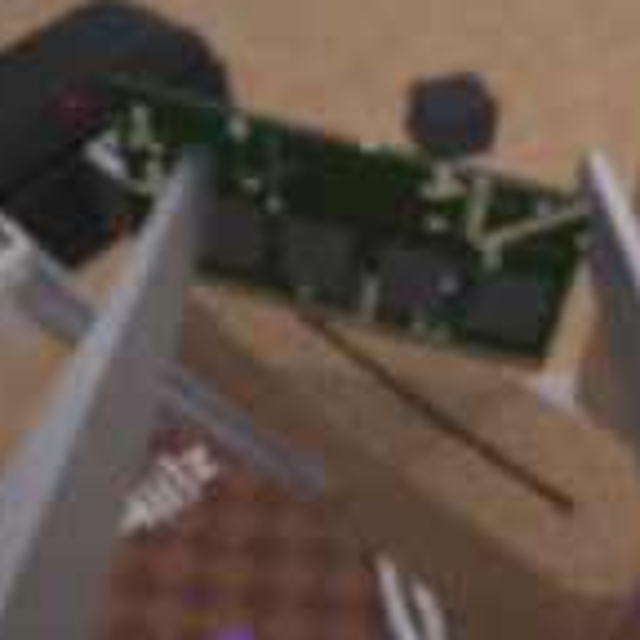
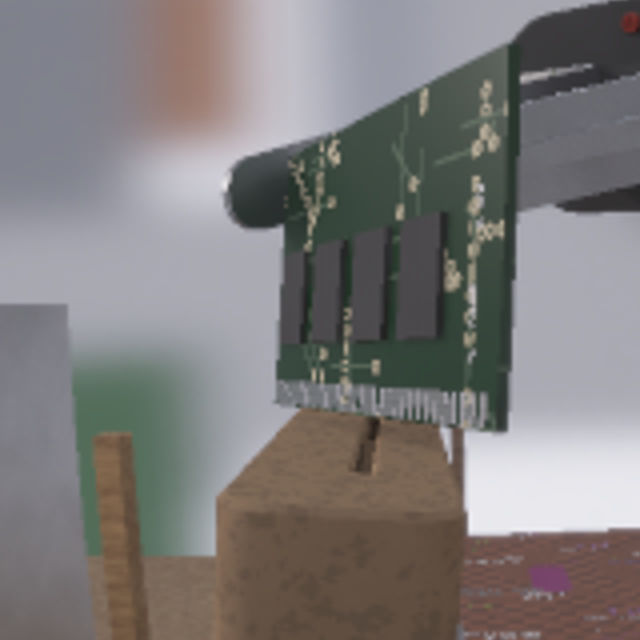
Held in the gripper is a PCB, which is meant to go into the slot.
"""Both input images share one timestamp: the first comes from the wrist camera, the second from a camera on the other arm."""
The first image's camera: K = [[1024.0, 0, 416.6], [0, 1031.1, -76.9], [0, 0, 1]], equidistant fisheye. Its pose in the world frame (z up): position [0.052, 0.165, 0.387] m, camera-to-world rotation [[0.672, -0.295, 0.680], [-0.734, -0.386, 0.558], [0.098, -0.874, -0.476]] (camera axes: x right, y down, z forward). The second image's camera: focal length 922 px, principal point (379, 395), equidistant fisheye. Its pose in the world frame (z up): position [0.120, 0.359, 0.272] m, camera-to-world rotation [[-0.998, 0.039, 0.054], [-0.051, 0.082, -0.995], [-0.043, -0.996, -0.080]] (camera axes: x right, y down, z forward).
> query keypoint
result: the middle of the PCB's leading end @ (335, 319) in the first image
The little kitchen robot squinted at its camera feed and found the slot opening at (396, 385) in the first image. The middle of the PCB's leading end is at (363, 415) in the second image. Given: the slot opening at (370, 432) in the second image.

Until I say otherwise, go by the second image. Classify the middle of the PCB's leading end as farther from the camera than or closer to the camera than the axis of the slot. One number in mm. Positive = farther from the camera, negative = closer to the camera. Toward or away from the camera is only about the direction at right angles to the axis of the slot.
-13.6
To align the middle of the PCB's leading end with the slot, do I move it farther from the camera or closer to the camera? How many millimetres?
13.6 mm farther
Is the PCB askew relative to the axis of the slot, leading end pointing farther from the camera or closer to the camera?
Closer
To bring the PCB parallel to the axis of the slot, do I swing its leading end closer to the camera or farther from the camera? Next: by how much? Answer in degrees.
5 degrees farther
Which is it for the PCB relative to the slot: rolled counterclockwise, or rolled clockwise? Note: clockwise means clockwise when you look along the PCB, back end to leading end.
Counterclockwise
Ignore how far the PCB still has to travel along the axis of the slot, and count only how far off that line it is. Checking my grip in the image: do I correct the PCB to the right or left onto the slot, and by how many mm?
Right, 1.1 mm
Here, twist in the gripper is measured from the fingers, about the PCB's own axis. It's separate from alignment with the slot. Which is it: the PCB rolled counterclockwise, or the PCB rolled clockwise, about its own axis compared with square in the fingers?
Clockwise
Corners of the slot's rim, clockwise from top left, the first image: (247, 276), (256, 269), (573, 501), (564, 511)
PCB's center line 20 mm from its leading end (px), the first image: (339, 244)
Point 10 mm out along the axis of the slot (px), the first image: (397, 349)
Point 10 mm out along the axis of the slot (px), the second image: (373, 365)
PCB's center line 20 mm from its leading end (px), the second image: (371, 268)
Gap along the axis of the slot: 4.1 mm
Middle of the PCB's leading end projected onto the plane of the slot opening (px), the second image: (362, 445)
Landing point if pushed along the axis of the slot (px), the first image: (336, 334)
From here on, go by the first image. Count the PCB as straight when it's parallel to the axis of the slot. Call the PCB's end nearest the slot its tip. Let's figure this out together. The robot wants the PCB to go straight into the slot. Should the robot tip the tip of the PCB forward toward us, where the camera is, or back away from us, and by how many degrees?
Forward toward us, 3 degrees.
